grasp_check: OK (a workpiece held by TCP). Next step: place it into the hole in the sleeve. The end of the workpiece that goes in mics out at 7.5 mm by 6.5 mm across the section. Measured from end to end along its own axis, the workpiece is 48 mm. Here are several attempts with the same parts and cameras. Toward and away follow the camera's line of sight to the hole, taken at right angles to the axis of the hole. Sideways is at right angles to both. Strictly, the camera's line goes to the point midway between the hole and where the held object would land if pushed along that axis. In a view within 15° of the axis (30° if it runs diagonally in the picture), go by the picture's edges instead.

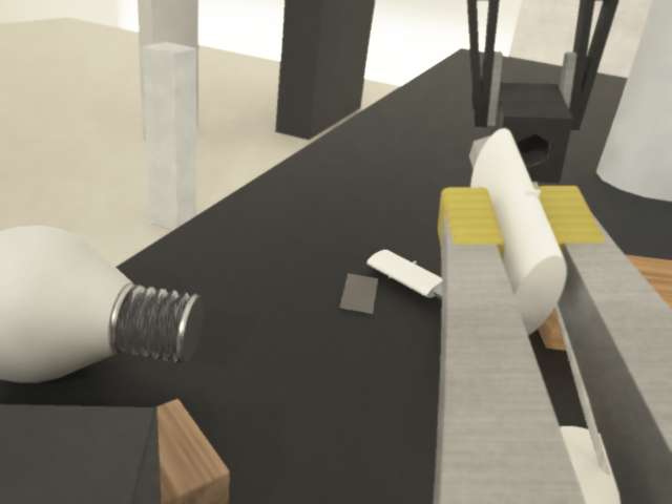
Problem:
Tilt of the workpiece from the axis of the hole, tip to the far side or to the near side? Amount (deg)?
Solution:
near side, 7°

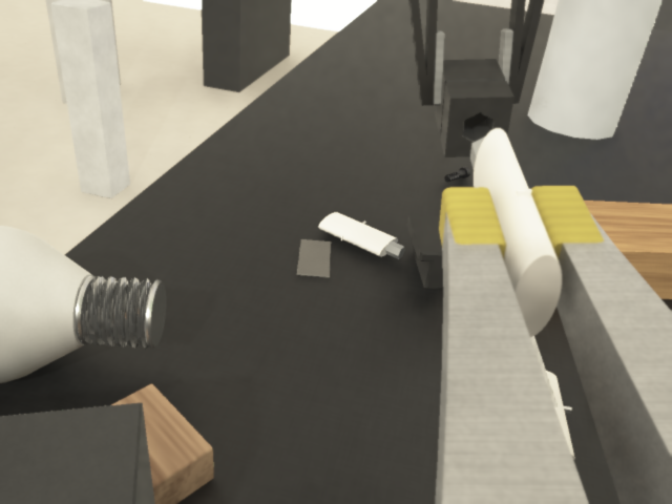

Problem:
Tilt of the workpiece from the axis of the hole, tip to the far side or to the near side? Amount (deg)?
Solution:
0°
